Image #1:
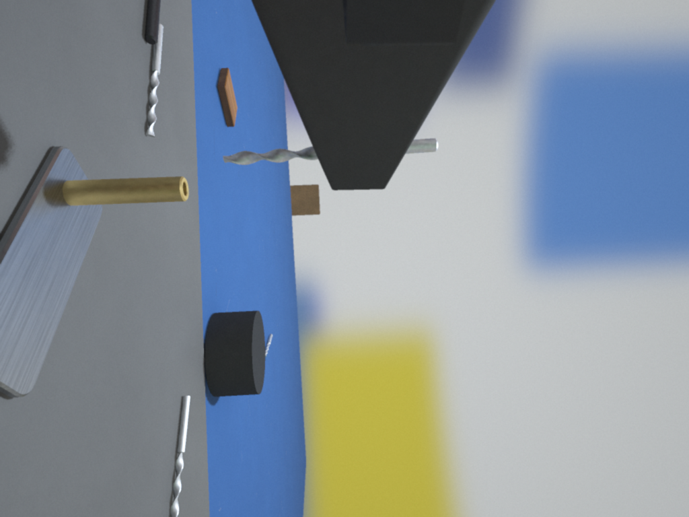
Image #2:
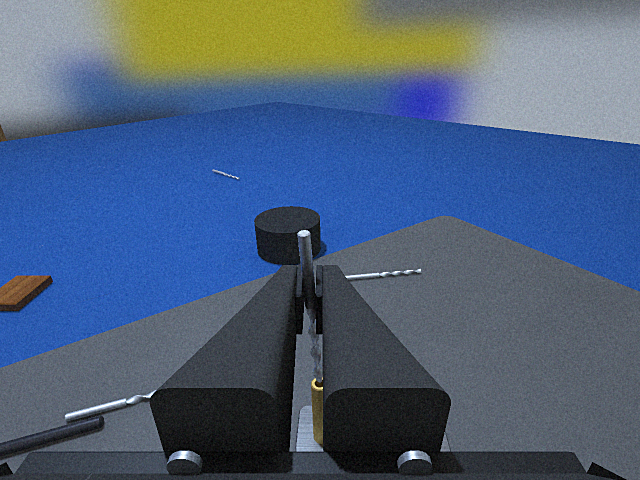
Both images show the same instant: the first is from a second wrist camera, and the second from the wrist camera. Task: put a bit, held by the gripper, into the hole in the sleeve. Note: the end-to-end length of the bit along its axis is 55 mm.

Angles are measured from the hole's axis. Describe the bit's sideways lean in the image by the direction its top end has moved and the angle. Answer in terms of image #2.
Left, 3°

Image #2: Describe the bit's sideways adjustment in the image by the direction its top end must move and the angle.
Right, 3°

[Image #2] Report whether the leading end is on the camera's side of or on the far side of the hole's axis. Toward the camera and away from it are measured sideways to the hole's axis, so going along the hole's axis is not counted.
camera's side

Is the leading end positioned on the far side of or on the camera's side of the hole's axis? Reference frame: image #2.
camera's side

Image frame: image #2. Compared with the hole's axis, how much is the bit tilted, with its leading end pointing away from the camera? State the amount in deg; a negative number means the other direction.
0

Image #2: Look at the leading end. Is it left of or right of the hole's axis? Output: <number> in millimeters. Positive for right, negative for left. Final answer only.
-0.5
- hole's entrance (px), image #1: (185, 188)
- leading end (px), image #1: (224, 159)
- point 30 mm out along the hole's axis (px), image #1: (296, 184)
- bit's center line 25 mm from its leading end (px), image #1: (322, 152)
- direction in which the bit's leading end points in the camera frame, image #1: [-0.99, 0.08, -0.07]
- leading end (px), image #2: (318, 379)
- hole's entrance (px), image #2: (319, 383)
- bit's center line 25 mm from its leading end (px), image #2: (312, 320)
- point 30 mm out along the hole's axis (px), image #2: (317, 319)
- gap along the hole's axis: 12.5 mm
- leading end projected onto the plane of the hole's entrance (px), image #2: (319, 404)
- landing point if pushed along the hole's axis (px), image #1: (174, 161)

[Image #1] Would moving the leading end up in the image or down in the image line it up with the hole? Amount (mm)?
7.2 mm down

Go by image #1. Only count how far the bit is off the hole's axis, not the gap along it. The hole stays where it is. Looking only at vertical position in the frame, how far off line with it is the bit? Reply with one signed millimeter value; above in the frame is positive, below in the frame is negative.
+7.2 mm
